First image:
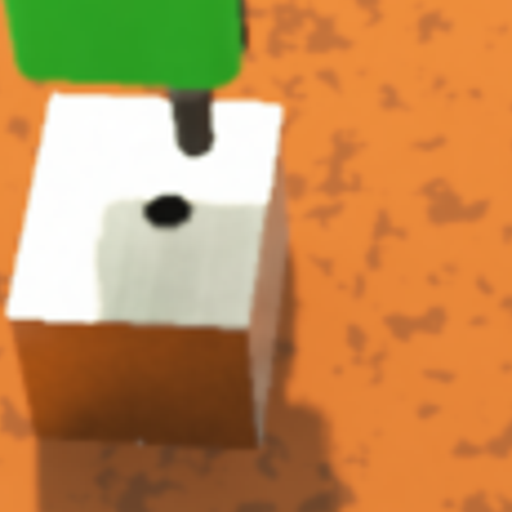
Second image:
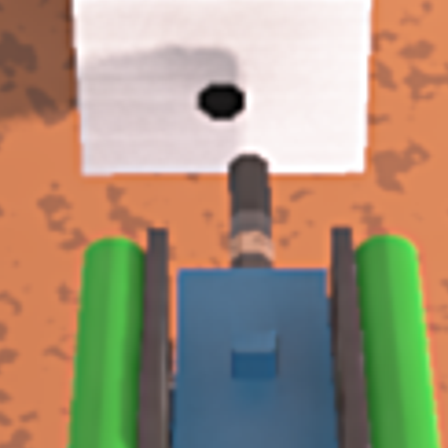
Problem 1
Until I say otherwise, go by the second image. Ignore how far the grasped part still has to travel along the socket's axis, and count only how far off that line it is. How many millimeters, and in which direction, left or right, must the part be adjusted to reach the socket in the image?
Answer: 2.3 mm, left
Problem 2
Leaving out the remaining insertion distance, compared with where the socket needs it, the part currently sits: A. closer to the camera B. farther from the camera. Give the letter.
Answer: B
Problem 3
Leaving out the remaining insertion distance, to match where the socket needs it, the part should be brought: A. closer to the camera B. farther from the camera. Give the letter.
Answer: A
